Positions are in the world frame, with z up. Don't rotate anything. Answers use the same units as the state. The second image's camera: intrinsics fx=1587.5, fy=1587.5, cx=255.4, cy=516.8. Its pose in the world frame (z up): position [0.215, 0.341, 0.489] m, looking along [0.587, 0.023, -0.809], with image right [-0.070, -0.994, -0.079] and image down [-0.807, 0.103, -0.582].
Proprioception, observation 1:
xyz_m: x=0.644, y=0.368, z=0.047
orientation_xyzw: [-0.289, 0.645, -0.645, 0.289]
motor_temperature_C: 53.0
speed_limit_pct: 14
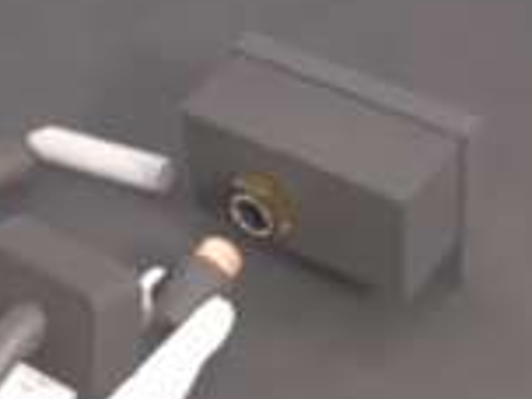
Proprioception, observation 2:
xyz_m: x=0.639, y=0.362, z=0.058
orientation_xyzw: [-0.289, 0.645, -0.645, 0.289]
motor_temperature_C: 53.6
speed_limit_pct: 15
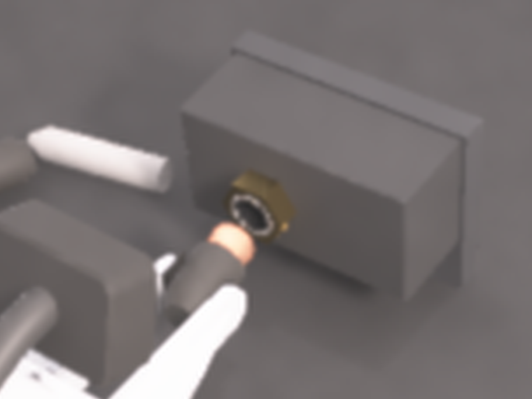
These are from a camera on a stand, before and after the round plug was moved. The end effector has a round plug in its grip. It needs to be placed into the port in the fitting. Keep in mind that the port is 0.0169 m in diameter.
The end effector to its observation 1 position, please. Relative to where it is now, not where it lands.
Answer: x=0.005, y=0.006, z=-0.011

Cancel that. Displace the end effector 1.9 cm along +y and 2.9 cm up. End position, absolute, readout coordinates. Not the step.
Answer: x=0.639, y=0.381, z=0.087
